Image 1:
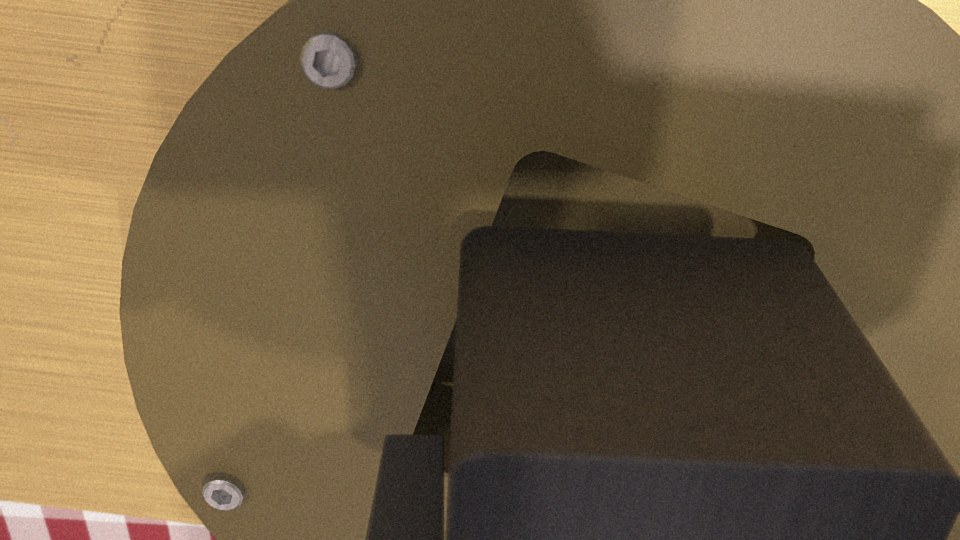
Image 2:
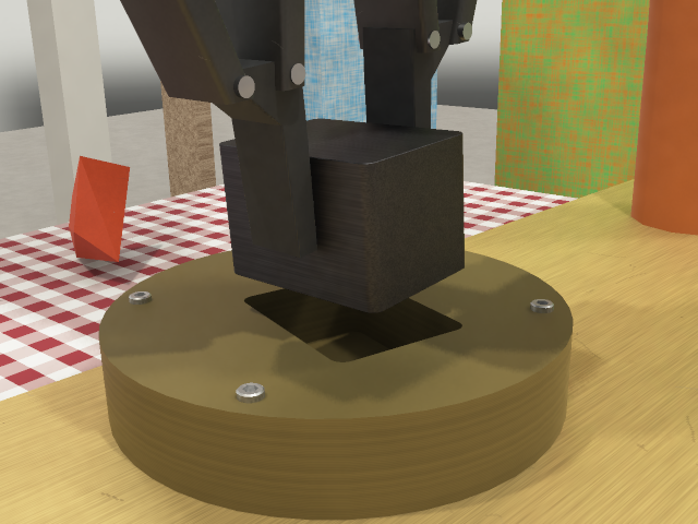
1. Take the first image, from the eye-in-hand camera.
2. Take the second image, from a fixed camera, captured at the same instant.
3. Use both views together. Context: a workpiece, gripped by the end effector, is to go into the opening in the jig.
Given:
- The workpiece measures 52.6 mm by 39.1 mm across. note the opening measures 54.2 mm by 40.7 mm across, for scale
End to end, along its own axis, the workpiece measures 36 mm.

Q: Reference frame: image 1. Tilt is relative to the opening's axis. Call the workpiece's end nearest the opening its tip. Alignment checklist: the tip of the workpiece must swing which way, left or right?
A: right

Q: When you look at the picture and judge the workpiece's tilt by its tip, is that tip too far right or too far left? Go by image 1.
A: The tip is too far left.

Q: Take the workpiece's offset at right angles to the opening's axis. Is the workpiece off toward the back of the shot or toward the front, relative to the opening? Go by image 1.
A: Toward the front

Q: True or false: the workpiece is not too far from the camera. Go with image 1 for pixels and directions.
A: True

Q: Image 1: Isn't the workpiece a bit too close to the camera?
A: Yes

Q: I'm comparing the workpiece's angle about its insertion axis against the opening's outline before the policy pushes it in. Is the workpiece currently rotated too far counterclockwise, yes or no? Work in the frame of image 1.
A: Yes.

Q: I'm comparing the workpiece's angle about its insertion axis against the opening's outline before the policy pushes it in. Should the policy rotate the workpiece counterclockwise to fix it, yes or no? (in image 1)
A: No.

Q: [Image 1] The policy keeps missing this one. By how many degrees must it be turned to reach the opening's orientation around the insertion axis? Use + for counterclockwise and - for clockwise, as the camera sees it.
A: -15°

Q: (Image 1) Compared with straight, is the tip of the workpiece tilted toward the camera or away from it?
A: The tip is tilted 2° toward the camera.

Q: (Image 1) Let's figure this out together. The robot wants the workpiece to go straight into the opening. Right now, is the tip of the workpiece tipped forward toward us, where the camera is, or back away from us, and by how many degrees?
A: Forward toward us, 2 degrees.

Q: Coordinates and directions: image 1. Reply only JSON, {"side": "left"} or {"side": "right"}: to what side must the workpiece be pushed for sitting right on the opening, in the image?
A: {"side": "left"}
